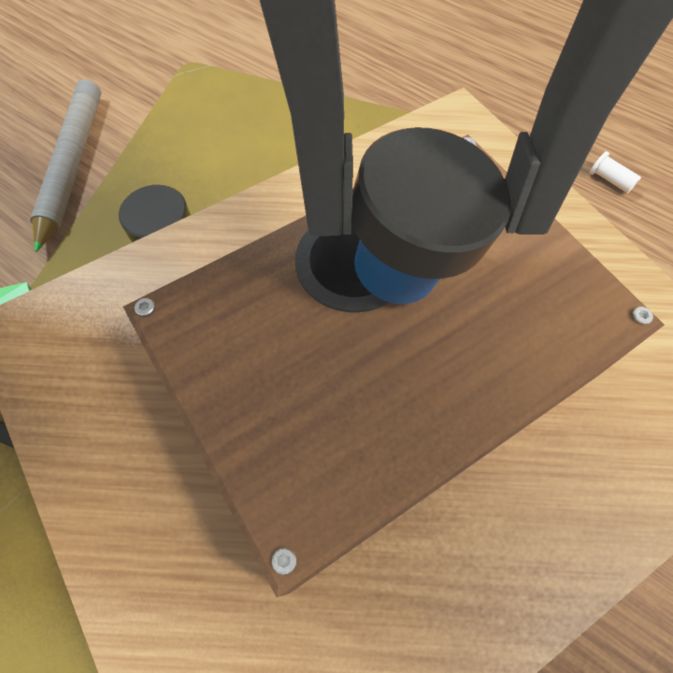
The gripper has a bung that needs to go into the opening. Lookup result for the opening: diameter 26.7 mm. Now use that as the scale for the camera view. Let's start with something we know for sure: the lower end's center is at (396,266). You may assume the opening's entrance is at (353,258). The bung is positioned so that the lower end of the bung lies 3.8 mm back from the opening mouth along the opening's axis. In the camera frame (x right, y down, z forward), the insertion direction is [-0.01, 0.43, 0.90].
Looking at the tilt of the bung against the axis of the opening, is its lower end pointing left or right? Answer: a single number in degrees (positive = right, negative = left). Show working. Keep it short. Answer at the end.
Lower end at (396,266)
30 mm back along its center line: (430,197)
If it were straight, that would be at (411,196)
The difference has a component of 19.4 px right
At about 4.24 px/mm, that's 19.4 / 4.24 = 4.6 mm
Its upper end leans asin(4.6 / 30) = 9° that way, so its lower end points left
Answer: -9
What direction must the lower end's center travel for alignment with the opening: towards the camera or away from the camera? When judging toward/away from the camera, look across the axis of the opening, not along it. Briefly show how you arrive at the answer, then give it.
Lower end at (396,266), opening at (353,258)
Gap along the axis ≈ 3.8 mm
Pushed straight in, it lands at (394,273)
Its miss has a component of 9.5 px towards the camera
Scale that way ≈ 2.8 px/mm
Offset = 9.5 / 2.8 = 3.4 mm
Answer: away
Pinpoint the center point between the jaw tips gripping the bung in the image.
(426,218)
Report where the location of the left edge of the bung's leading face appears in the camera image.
(355,257)
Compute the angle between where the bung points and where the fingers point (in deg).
14
